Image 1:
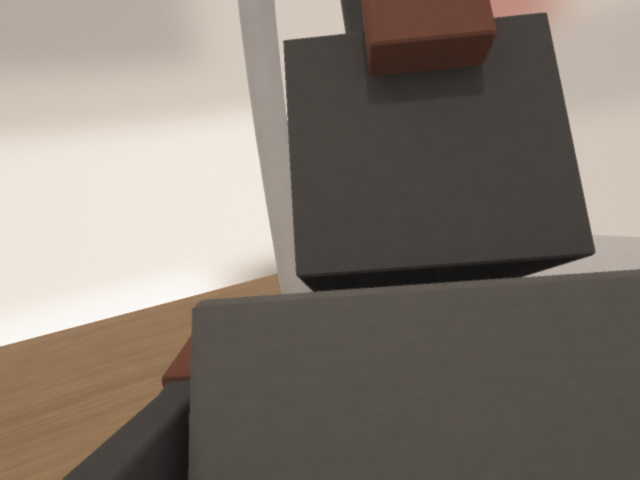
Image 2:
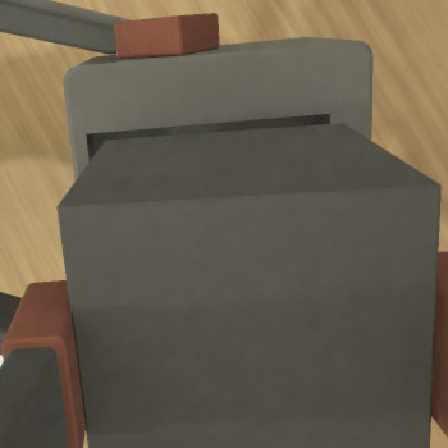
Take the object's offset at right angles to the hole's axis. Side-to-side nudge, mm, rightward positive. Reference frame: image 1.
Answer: 1.7 mm

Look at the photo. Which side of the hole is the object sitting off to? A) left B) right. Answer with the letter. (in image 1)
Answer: A

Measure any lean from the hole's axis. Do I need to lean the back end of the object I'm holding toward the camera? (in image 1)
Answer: No.

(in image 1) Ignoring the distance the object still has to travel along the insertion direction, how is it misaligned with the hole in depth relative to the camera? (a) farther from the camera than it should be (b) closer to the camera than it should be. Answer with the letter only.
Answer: a
